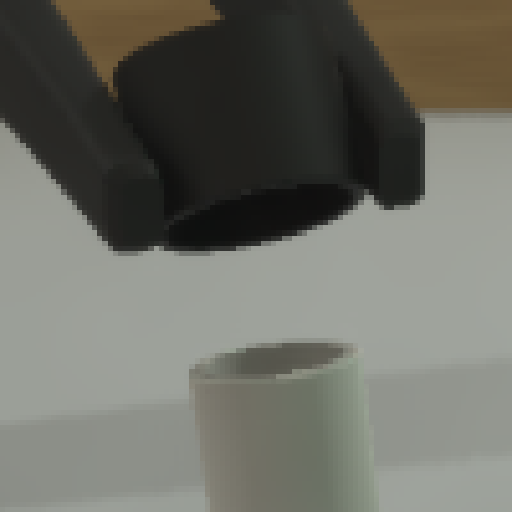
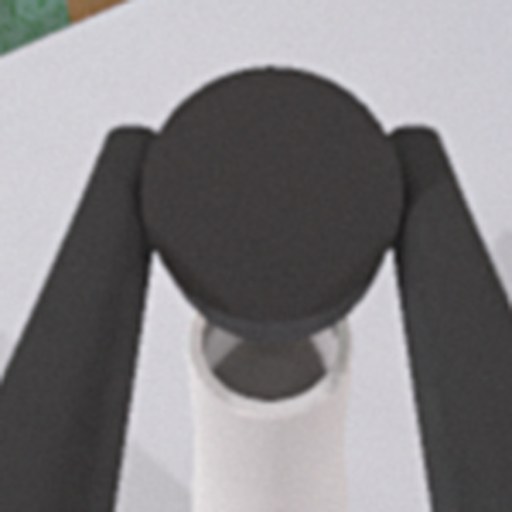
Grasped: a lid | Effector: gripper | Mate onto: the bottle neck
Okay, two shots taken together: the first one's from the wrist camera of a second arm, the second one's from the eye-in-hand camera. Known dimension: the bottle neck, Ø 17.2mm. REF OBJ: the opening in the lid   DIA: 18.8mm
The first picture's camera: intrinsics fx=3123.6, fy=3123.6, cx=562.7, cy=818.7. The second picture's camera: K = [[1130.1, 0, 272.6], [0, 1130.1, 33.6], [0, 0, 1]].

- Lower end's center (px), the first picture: [259, 217]
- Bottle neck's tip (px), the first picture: [273, 359]
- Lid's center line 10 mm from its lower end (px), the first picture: [235, 118]
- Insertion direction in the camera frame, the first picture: [0.10, 0.93, 0.36]
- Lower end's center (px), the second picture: [274, 227]
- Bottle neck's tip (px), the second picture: [269, 338]
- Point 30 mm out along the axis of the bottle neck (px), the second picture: [269, 150]
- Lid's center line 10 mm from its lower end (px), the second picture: [272, 205]
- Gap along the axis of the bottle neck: 14.6 mm
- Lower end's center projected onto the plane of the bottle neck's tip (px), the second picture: [273, 310]
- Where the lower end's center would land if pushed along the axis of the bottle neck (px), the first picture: [279, 366]
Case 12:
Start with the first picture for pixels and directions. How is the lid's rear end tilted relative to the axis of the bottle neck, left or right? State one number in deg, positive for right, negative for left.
-6
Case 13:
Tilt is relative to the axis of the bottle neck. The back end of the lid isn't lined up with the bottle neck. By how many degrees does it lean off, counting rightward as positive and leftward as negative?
-6°
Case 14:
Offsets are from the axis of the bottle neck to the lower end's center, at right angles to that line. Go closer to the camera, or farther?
Farther.
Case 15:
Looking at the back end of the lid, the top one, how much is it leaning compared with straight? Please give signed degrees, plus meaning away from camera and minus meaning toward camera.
+24°
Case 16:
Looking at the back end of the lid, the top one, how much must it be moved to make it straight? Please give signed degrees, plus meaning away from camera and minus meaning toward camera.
-24°
